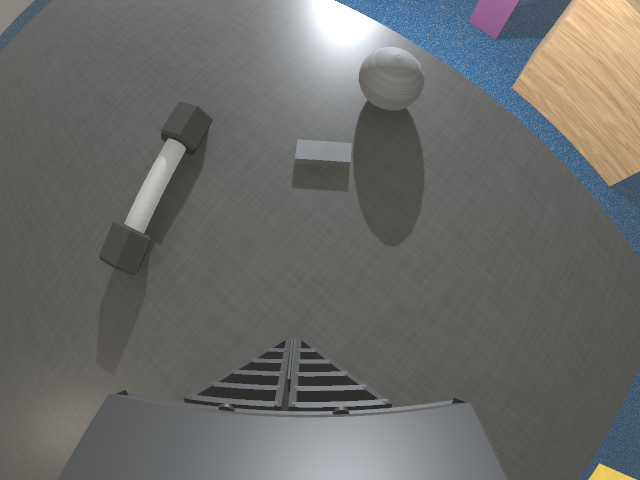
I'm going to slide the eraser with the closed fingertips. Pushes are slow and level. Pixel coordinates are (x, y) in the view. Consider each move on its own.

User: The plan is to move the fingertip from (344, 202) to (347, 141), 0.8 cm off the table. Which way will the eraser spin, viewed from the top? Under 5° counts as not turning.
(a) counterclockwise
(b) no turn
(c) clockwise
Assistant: a

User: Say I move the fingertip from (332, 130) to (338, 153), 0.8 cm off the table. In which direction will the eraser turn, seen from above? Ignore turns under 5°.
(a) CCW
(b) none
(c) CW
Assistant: c

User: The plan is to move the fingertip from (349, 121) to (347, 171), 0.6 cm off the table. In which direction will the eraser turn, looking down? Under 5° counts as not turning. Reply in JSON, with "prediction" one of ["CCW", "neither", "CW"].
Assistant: {"prediction": "CW"}

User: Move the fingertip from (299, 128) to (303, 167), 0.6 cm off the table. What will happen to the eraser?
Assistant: It slides, and turns counterclockwise by about 60° (seen from above).

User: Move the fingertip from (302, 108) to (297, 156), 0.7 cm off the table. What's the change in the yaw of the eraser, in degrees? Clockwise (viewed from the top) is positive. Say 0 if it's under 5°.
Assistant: -42

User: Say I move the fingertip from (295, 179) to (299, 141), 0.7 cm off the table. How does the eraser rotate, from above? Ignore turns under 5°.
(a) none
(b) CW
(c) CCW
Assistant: b

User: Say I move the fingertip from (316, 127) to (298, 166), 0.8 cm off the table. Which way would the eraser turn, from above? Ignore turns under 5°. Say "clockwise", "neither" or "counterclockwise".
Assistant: counterclockwise

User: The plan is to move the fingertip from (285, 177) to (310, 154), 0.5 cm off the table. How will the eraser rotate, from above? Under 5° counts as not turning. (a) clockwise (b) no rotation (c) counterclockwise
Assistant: a

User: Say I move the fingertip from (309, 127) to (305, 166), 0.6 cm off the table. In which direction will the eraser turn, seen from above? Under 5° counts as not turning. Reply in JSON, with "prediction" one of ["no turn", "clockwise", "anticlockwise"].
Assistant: {"prediction": "anticlockwise"}
